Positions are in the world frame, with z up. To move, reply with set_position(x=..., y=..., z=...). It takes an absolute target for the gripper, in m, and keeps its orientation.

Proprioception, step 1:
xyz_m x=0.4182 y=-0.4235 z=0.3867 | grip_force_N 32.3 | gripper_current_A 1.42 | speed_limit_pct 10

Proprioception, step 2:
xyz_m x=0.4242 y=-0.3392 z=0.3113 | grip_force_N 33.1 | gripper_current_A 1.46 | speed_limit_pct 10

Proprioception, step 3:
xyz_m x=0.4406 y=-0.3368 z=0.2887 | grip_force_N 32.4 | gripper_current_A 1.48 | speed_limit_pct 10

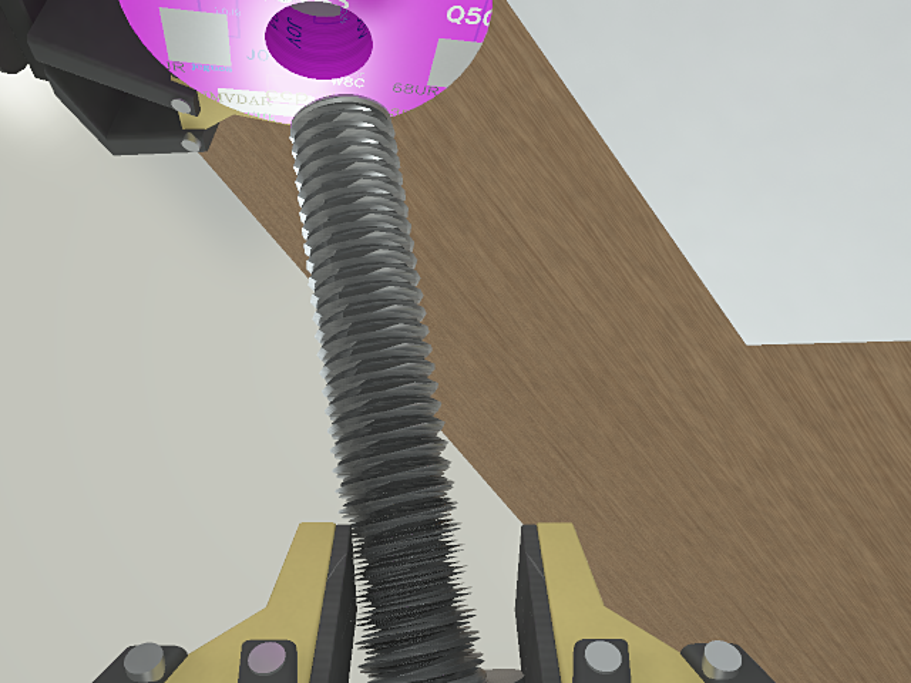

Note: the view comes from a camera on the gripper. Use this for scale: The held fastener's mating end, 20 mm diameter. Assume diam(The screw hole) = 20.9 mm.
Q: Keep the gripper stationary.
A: set_position(x=0.4406, y=-0.3368, z=0.2887)
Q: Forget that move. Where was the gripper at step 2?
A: x=0.4242 y=-0.3392 z=0.3113
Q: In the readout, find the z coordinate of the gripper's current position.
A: 0.2887 m
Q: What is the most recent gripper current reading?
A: 1.48 A
